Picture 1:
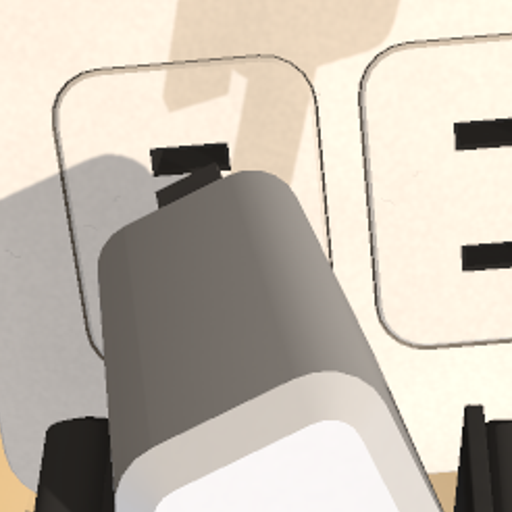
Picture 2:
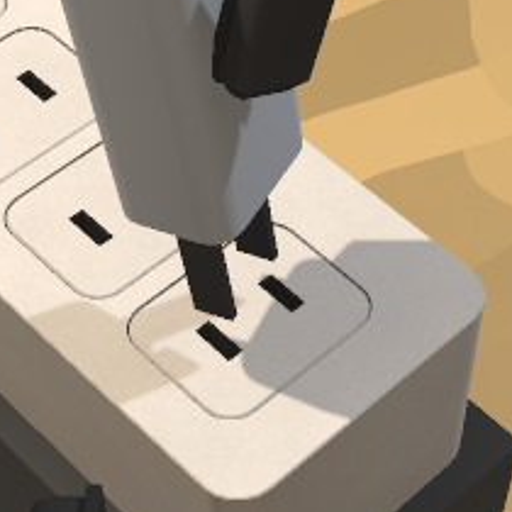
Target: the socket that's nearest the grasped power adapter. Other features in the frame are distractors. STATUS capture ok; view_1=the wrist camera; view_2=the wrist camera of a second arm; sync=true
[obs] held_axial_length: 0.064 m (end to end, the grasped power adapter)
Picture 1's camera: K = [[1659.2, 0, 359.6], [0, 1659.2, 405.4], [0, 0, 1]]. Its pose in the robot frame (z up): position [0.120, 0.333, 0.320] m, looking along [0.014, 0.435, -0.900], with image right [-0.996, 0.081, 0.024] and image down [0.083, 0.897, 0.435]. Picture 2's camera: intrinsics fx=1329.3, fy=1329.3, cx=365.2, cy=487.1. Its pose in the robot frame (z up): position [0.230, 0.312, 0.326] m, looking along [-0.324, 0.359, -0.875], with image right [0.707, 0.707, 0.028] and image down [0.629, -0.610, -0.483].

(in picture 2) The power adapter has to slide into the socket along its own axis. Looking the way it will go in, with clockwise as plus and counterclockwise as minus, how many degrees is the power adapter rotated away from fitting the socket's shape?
-19°
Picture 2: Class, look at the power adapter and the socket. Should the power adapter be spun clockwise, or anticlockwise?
clockwise
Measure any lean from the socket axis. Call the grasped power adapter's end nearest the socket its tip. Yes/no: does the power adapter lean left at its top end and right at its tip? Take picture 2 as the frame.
yes
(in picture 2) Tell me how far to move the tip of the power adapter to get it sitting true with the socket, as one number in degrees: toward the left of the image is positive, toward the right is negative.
5°
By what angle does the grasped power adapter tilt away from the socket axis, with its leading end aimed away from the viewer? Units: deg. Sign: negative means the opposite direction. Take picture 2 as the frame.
-7
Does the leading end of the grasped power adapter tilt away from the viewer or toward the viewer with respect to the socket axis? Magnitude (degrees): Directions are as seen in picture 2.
7 deg toward
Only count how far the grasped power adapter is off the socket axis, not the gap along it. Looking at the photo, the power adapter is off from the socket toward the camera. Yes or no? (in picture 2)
No
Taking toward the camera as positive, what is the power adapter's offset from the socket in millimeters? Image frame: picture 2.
-2 mm
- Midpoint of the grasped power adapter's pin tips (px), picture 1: (218, 239)
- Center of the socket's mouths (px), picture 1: (198, 220)
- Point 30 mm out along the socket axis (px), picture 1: (175, 341)
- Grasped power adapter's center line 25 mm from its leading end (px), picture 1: (245, 339)
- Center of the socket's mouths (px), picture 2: (250, 316)
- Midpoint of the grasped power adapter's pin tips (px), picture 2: (237, 283)
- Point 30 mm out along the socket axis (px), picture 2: (239, 179)
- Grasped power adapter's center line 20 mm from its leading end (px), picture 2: (215, 180)
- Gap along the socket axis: 6 mm
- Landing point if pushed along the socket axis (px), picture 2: (239, 307)
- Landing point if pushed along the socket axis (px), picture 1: (221, 218)
